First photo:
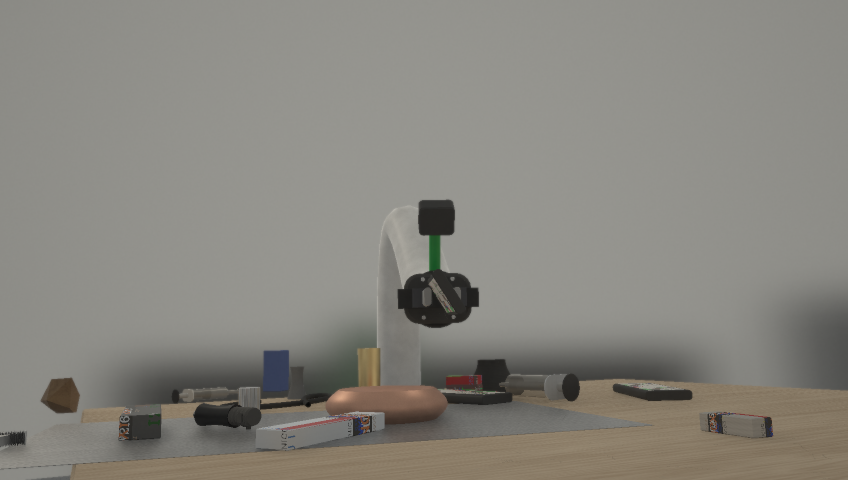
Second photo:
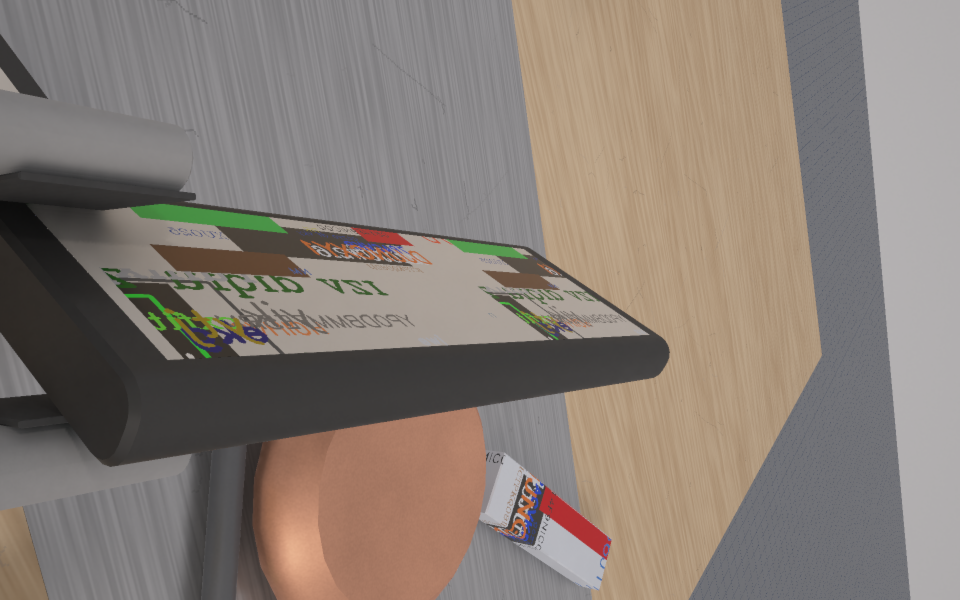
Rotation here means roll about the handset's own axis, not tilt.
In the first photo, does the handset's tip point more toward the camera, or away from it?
Toward
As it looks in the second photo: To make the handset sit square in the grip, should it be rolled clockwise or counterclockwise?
Counterclockwise
